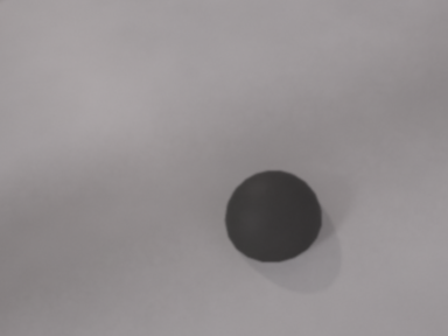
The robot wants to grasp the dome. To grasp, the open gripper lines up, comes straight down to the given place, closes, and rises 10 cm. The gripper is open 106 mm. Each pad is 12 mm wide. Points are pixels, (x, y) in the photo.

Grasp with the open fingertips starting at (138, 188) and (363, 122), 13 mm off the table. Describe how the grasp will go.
The fingers miss it, and close on air.
